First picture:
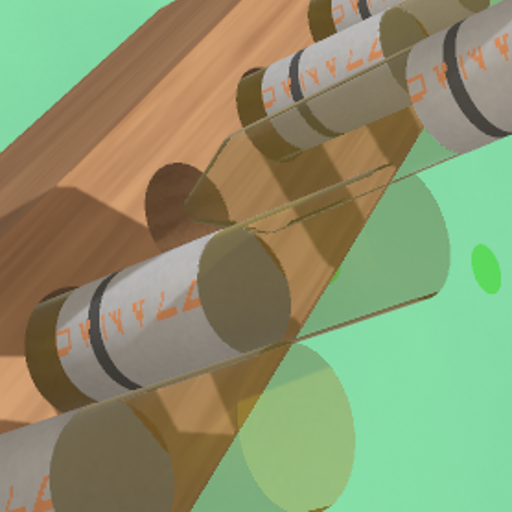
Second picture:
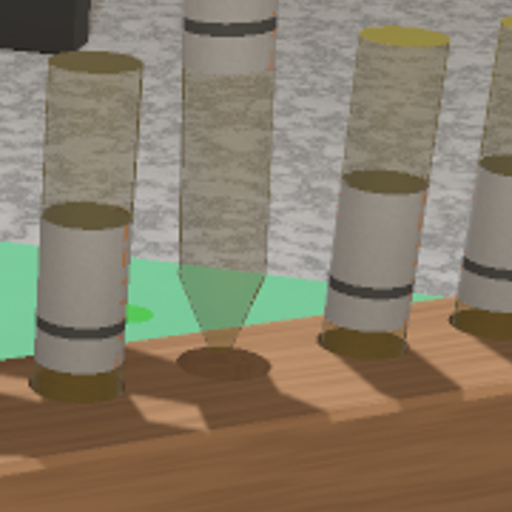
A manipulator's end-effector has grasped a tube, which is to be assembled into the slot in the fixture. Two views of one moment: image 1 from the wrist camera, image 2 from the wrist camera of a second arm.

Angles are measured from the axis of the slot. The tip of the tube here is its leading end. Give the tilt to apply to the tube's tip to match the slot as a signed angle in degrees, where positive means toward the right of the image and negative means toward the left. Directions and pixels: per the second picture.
-4°

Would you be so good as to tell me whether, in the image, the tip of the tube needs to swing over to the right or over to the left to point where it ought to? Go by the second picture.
It needs to swing 4° over to the left.

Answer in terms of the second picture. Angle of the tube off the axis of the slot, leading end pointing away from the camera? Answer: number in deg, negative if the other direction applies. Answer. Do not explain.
0

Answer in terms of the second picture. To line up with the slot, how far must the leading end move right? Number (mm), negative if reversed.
1
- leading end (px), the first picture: (194, 209)
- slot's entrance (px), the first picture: (189, 217)
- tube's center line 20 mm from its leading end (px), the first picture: (307, 158)
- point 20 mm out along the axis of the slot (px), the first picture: (308, 167)
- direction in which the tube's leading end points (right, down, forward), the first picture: [-0.78, 0.35, 0.52]
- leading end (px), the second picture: (219, 350)
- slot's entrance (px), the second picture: (223, 363)
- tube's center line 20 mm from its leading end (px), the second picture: (224, 217)
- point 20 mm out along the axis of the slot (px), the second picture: (237, 231)
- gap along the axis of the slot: 2 mm
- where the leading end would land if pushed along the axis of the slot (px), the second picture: (218, 362)
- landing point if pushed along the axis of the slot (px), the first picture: (183, 214)
